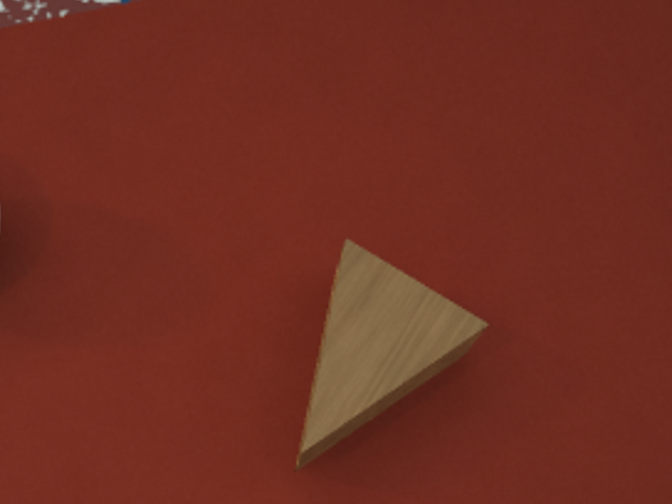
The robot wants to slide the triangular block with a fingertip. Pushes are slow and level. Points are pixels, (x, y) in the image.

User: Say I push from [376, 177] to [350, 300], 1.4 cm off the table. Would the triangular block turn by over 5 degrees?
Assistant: Yes
